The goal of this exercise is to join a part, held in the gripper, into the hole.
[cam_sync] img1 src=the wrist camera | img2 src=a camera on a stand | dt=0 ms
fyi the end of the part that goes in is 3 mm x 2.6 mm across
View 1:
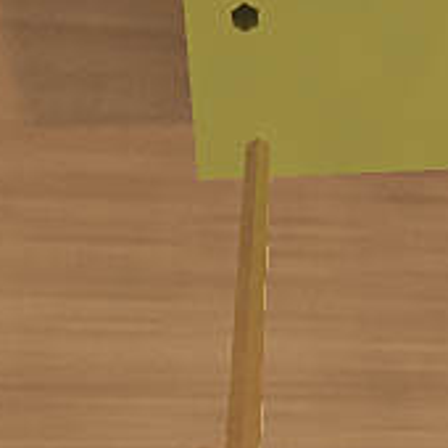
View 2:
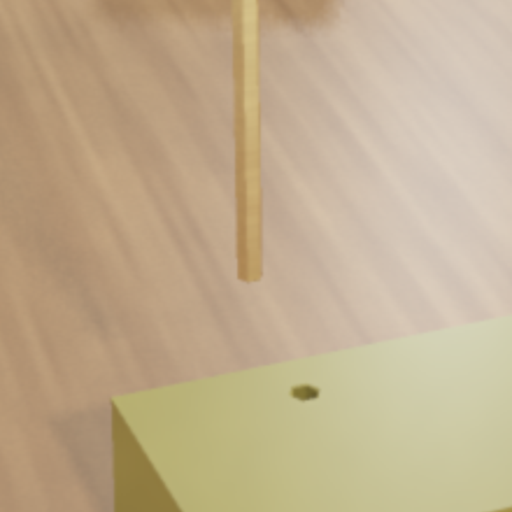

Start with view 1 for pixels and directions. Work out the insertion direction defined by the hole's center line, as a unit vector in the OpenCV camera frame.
[-0.09, -0.69, 0.72]
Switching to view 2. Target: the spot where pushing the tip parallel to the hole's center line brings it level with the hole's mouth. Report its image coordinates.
(248, 406)
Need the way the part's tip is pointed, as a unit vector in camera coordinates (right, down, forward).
[0.00, 0.90, 0.44]
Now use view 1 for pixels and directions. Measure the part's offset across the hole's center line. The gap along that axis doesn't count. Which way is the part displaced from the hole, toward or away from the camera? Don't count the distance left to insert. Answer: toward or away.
away
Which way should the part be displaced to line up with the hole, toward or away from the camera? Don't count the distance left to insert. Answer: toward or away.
toward
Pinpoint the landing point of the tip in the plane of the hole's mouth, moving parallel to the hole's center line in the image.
(250, 76)
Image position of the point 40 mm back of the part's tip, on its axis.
(245, 408)
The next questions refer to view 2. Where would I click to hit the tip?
(249, 277)
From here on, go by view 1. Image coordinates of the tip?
(258, 149)
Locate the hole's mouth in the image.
(245, 18)
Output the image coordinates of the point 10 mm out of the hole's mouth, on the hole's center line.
(249, 57)
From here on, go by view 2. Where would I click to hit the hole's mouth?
(304, 392)
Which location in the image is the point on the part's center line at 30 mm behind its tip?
(245, 18)
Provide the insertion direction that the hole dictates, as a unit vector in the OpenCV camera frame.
[-0.03, 0.86, 0.51]
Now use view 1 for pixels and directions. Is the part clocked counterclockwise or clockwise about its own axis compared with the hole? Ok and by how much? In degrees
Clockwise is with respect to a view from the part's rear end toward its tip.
0.0°
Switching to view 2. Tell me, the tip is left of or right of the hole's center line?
left
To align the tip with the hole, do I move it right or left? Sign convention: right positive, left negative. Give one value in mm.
6.4
